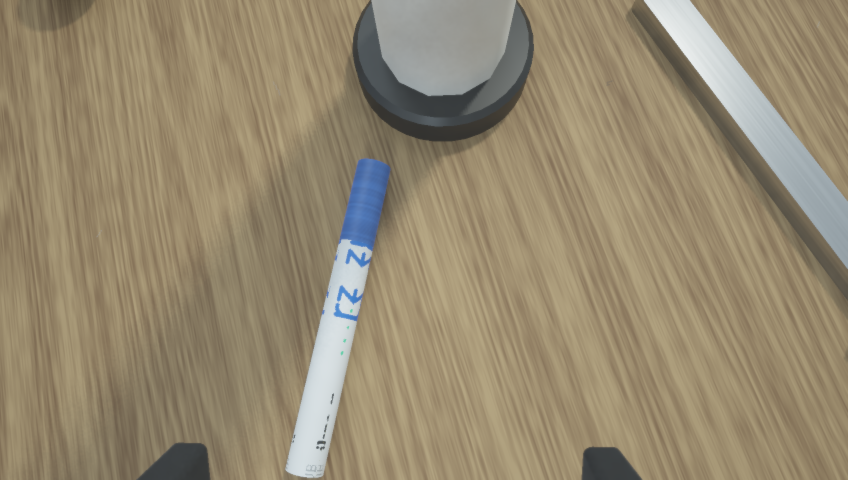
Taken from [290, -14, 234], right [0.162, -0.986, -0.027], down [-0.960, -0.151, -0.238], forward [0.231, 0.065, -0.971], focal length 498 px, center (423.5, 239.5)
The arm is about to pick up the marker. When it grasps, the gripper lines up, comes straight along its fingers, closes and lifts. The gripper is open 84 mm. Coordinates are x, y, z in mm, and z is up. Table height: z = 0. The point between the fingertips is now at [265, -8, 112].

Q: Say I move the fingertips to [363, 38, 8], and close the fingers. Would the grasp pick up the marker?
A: Yes.

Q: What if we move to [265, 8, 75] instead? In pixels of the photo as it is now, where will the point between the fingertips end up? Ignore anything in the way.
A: [352, 436]

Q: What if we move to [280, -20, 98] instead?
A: [454, 406]

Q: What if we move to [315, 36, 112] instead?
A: [256, 231]

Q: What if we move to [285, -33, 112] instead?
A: [514, 397]
